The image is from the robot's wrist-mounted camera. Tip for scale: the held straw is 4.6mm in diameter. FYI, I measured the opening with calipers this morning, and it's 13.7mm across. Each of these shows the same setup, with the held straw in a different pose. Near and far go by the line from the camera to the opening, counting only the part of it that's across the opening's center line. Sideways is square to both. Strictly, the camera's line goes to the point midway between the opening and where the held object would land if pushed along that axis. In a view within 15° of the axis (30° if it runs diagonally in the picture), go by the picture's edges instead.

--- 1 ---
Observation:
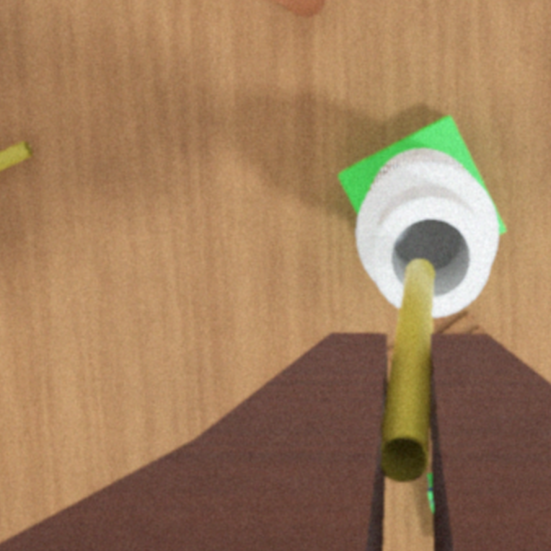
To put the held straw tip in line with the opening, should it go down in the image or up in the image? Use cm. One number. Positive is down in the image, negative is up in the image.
-0.05
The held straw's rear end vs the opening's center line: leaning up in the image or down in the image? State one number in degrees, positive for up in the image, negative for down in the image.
-3
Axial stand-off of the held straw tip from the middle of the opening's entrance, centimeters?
Hard to tell when looking along the axis: roughly 0.20 to 2.00 cm. A side view would help.

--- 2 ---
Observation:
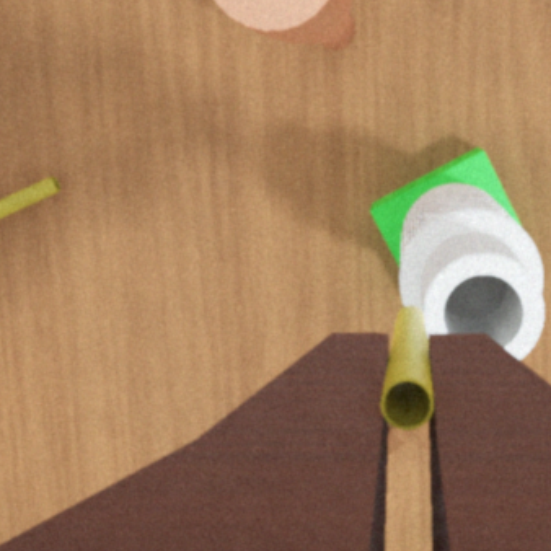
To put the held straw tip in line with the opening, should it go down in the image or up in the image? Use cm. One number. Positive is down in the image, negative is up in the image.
0.08
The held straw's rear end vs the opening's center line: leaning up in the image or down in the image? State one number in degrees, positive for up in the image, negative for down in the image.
6
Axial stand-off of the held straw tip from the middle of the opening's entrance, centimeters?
Hard to tell when looking along the axis: roughly 0.00 to 1.50 cm. A side view would help.

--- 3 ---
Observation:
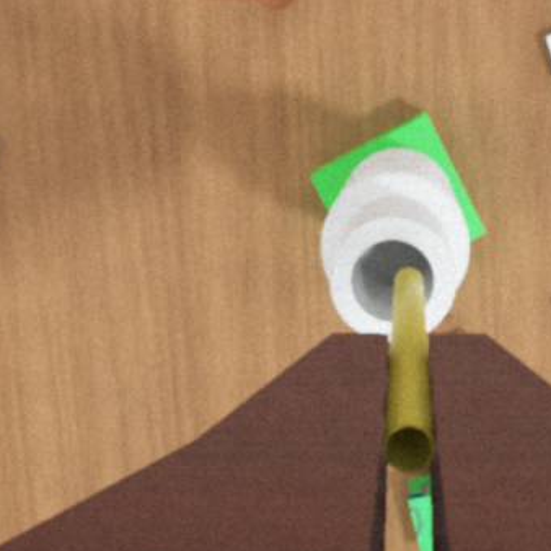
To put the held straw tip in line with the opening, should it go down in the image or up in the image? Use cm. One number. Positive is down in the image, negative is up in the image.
0.05
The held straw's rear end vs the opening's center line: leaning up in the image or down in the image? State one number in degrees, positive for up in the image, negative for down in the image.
0
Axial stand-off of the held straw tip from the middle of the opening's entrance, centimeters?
Hard to tell when looking along the axis: roughly 0.00 to 1.00 cm. A side view would help.

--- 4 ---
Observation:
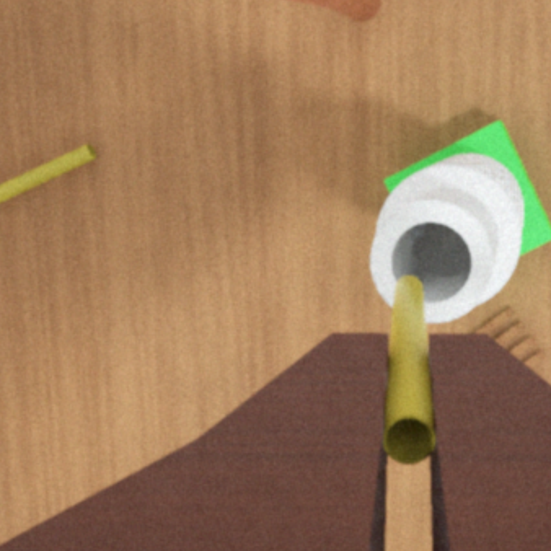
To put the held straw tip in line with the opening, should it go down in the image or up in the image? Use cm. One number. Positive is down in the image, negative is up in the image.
-0.31
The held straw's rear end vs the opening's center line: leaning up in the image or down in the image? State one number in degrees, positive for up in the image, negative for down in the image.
-1
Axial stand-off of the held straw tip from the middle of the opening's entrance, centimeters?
Hard to tell when looking along the axis: roughly 0.00 to 1.60 cm. A side view would help.

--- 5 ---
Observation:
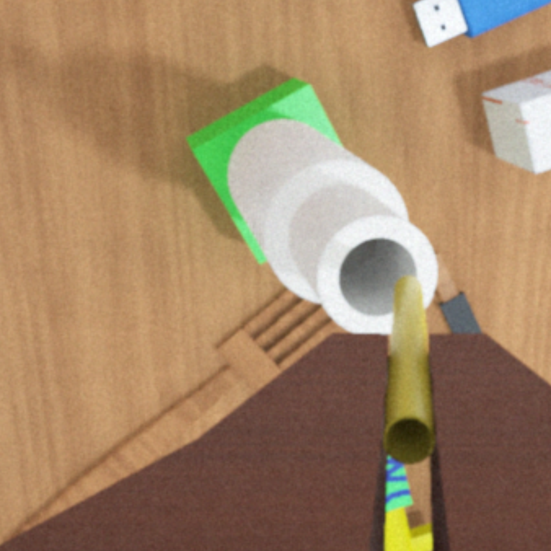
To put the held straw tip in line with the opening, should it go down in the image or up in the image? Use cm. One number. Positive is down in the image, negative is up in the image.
0.00
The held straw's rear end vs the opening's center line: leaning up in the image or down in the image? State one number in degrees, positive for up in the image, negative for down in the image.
6
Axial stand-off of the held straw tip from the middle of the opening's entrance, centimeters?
0.85 cm

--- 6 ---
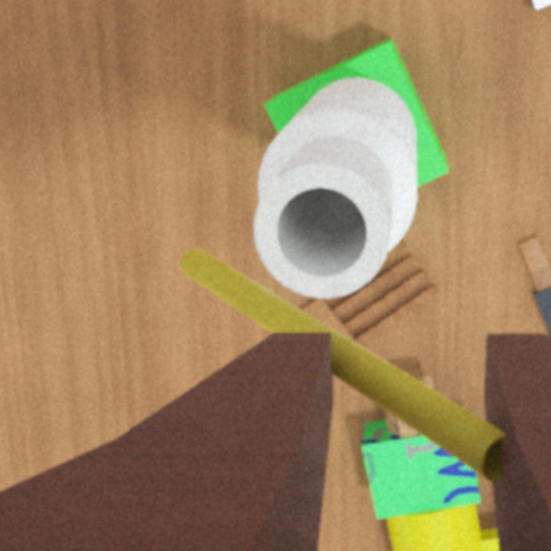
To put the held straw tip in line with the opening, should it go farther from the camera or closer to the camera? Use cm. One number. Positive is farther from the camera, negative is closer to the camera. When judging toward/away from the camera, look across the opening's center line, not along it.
-1.40
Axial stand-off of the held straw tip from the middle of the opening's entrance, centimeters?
Hard to tell when looking along the axis: roughly 0.00 to 0.80 cm. A side view would help.

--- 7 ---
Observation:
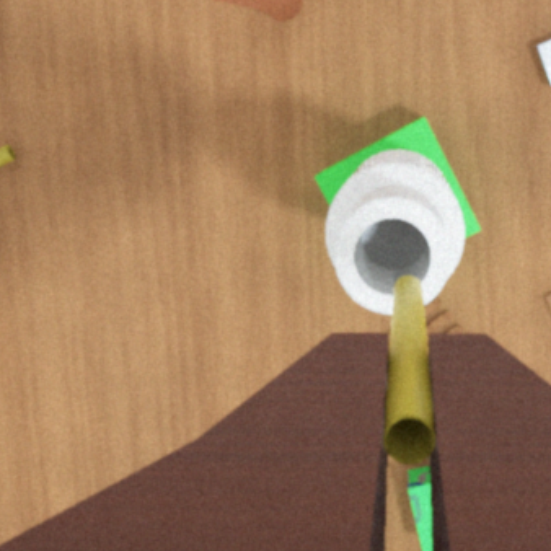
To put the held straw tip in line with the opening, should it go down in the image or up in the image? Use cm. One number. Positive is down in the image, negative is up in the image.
-0.28
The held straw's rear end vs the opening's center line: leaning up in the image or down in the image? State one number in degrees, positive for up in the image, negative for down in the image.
0
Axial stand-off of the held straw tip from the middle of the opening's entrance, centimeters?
Hard to tell when looking along the axis: roughly 0.60 to 2.50 cm. A side view would help.

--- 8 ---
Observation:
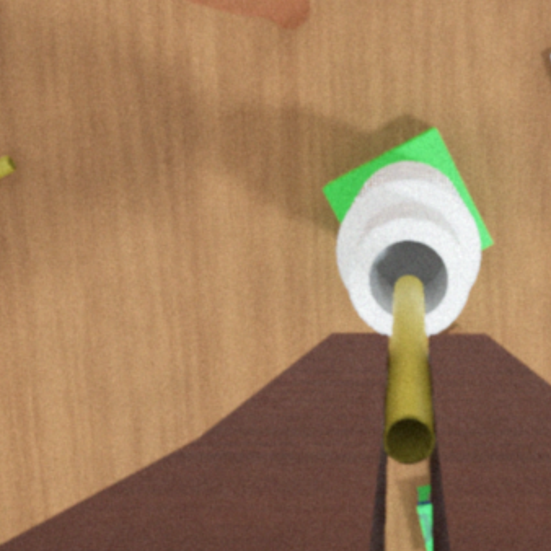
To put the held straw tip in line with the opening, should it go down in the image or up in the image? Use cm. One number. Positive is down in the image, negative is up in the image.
0.00
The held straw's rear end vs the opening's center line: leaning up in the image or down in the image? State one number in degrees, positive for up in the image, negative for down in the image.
0
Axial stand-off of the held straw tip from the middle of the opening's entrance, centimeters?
Hard to tell when looking along the axis: roughly 0.00 to 1.70 cm. A side view would help.
